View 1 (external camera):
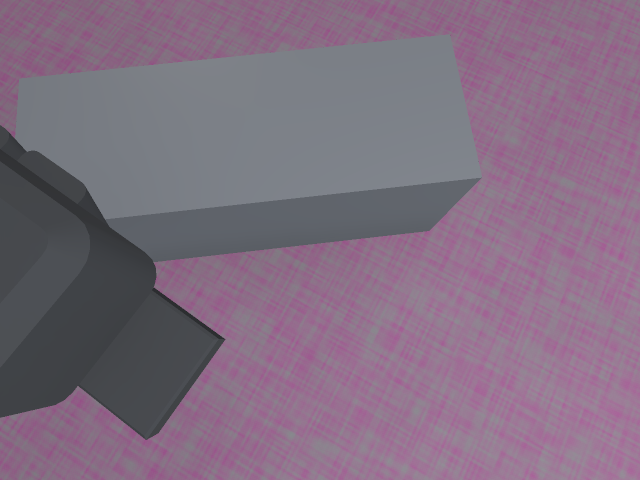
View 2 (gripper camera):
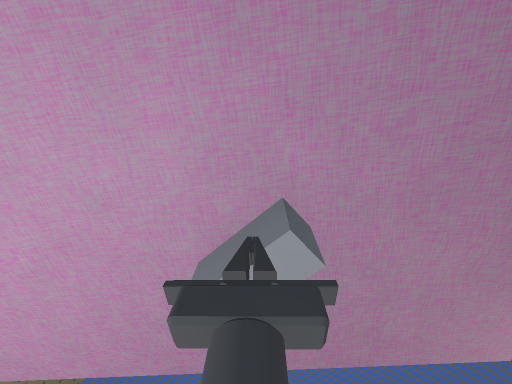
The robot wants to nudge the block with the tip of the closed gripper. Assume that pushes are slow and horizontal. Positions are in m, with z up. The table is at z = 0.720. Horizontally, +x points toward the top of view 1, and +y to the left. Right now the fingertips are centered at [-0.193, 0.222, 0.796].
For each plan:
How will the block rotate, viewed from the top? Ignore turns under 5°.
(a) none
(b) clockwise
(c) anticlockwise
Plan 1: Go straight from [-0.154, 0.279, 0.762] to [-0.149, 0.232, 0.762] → a
